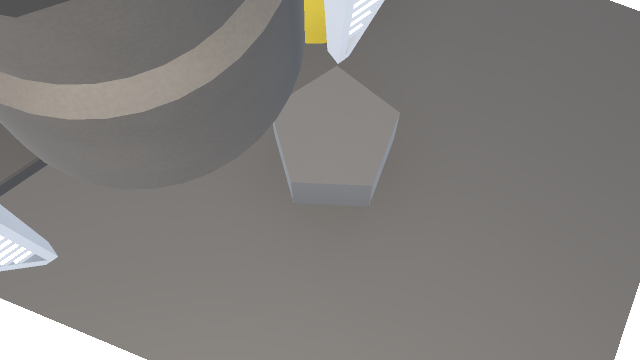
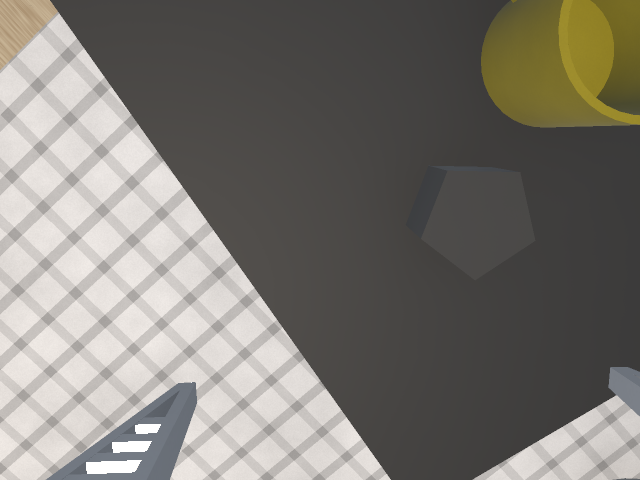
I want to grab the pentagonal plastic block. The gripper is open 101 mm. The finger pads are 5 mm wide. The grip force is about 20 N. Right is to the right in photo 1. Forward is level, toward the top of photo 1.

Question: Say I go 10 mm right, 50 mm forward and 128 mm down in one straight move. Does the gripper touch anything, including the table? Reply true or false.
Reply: false
